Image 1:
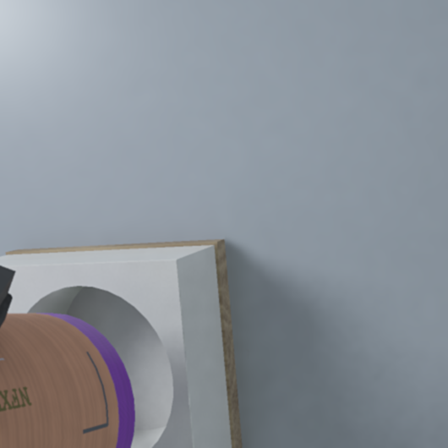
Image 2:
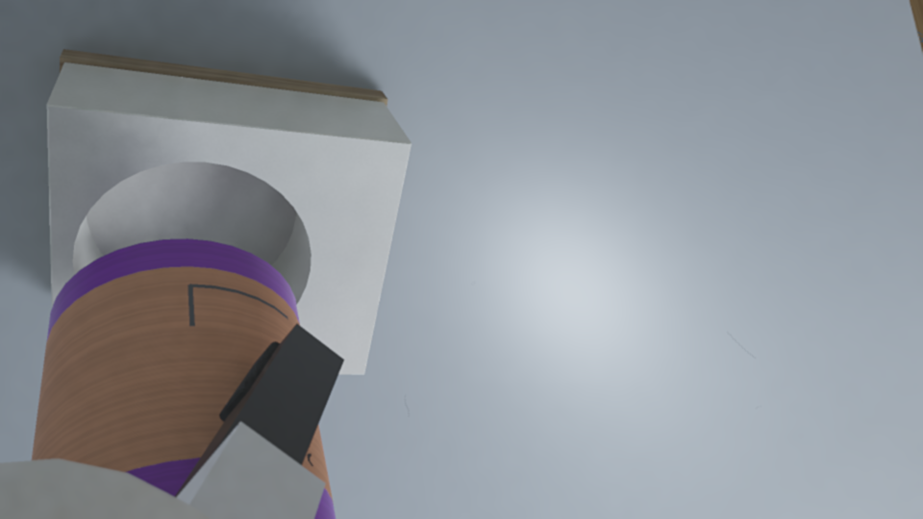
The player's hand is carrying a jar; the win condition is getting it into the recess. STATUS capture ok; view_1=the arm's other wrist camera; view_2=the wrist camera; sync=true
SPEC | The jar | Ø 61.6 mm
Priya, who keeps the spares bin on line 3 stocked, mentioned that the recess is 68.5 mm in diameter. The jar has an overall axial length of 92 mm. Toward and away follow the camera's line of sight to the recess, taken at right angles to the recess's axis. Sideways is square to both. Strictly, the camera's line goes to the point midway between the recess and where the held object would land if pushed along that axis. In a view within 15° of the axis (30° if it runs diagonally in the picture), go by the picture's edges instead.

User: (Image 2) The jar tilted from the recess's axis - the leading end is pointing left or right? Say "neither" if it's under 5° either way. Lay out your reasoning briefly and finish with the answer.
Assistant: Leading end at (180, 320)
30 mm back along its center line: (183, 410)
If it were straight, that would be at (180, 391)
The difference has a component of 2.0 px right
At about 4.48 px/mm, that's 2.0 / 4.48 = 0.4 mm
Its rear end leans asin(0.4 / 30) = 1° that way, so its leading end points left
Answer: neither
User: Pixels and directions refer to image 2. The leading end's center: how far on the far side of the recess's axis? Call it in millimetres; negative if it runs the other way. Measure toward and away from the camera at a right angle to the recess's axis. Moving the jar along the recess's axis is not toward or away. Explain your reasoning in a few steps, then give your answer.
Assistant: Image 2: leading end at (180, 320), recess at (198, 266)
Image 1: leading end at (54, 409), recess at (87, 377)
Let g be the gap along the axis, d the offset away from image 2's camera, and s the offset to the right in image 2
s ≈ -5.3 mm
In image 2 it looks 14.4 mm out along the axis: 0.5 g + 0.86 d + 0.02 s = 14.4
In image 1 it looks 14.2 mm out along the axis: 0.57 g - 0.33 d + 0.75 s = 14.2
Solving: g = 31.2 mm, d = -1.3 mm
Answer: -1.3
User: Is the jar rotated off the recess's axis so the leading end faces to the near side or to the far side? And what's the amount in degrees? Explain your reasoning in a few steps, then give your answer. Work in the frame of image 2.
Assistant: If it were straight, the jar would be seen about 34° from end-on
It's seen about 47° from end-on
Its rear end leans 47 - 34 = 13° to the far side, so its leading end points to the near side
Answer: near side, 13°
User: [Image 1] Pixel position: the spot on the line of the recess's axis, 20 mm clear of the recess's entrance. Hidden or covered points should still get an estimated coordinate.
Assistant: (58, 395)
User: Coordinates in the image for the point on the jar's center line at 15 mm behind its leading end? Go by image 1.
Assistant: (25, 415)
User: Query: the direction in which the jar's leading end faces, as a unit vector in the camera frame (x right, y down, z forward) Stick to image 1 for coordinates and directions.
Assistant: [0.43, 0.13, 0.89]
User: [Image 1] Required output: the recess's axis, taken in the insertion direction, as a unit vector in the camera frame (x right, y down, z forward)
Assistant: [0.39, -0.09, 0.92]
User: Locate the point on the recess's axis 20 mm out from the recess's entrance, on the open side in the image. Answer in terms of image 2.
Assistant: (199, 301)
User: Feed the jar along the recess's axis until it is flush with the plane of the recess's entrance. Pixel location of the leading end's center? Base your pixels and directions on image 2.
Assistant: (179, 263)
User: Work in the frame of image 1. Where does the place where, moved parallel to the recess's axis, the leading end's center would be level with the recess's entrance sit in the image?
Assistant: (100, 379)
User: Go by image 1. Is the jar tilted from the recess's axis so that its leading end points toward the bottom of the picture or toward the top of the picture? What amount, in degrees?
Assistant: down, 12°
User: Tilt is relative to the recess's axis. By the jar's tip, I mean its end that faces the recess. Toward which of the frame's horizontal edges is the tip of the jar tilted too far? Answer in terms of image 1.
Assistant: Toward the bottom edge
